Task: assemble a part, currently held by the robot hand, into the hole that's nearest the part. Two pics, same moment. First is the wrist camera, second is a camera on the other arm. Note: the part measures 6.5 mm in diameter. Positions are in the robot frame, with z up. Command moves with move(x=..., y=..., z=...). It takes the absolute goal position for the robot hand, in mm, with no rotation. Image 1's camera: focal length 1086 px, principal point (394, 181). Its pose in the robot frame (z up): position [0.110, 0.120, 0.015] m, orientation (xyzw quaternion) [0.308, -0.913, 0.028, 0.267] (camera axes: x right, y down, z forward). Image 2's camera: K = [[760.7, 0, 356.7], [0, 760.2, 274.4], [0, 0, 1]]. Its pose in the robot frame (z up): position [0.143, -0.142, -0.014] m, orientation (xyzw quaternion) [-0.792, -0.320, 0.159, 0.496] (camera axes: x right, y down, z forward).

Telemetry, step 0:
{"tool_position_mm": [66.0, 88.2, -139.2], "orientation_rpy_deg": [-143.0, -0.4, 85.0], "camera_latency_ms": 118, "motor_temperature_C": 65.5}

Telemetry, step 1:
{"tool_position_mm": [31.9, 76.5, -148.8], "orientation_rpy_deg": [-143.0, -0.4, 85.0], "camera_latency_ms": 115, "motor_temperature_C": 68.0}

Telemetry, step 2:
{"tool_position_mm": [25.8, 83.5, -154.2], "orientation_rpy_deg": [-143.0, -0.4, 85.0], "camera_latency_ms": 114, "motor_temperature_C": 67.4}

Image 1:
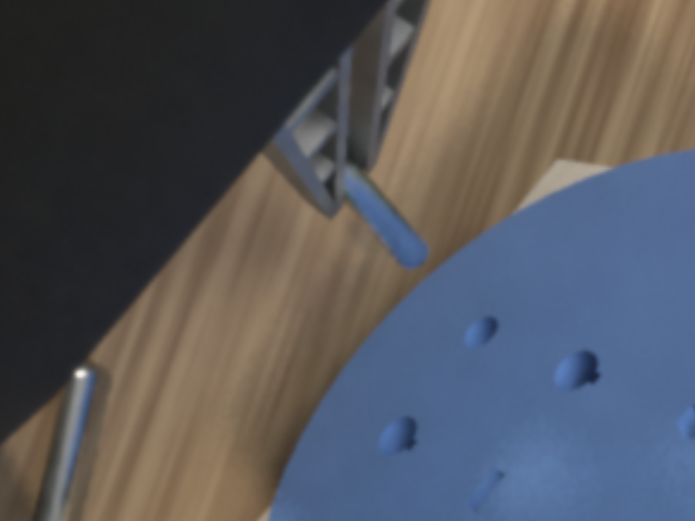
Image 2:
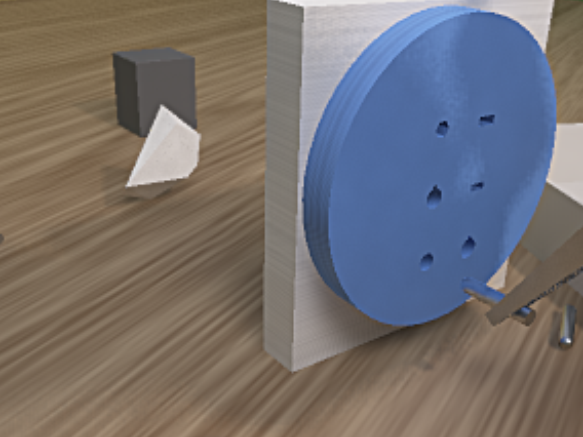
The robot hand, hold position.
move(x=25.8, y=83.5, z=-154.2)
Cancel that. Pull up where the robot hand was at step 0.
[66.0, 88.2, -139.2]
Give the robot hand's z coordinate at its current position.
-154.2 mm
